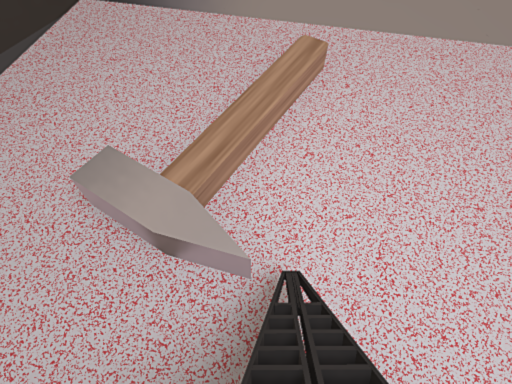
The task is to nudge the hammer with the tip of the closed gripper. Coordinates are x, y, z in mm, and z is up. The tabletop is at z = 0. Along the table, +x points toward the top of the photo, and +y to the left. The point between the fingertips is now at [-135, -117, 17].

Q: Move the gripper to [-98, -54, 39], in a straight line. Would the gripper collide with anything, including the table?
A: Yes

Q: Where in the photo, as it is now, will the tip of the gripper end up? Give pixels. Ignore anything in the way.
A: [172, 190]

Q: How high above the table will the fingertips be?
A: 39 mm
